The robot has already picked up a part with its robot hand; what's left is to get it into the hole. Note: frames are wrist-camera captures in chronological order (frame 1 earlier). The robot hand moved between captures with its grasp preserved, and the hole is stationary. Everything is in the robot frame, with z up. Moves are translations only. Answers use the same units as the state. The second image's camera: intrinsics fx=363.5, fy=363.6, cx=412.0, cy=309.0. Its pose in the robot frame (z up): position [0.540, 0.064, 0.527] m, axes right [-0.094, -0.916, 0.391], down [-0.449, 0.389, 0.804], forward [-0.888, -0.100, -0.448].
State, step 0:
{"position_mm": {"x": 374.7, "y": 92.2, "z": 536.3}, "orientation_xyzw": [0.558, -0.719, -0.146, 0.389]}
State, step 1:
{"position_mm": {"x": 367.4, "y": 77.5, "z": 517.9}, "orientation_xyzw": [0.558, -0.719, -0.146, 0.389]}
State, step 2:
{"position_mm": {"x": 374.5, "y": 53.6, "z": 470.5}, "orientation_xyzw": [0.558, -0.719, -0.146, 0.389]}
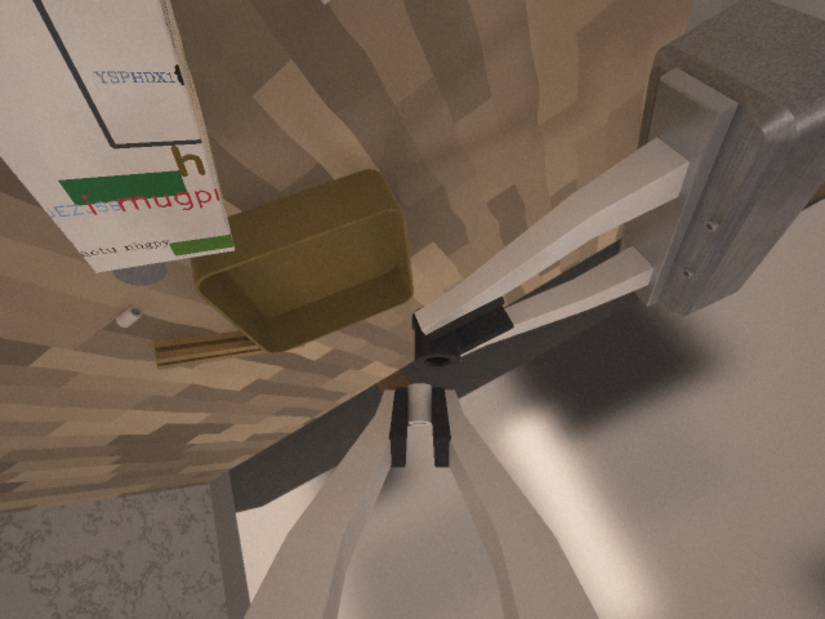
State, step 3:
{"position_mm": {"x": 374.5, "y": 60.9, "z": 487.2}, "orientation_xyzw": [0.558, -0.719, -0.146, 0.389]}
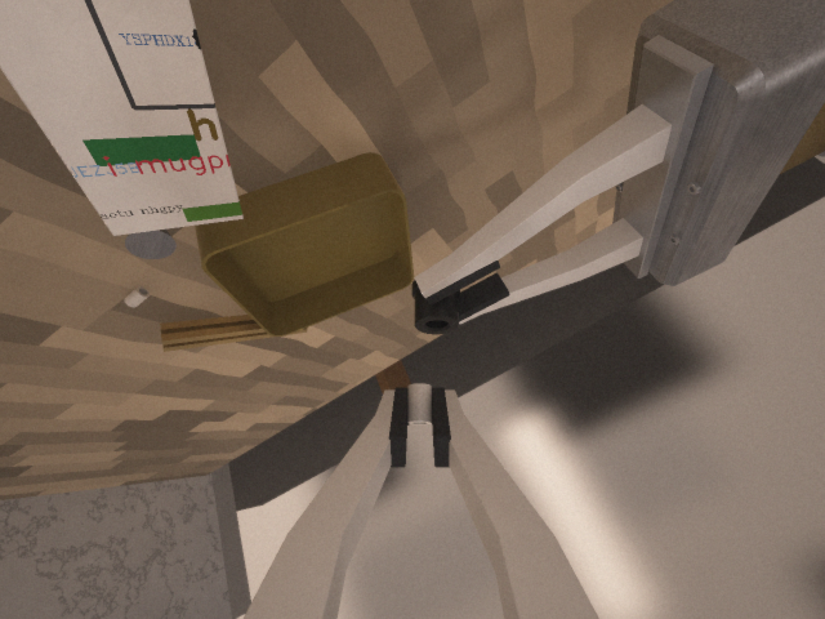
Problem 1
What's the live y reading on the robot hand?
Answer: 60.9 mm
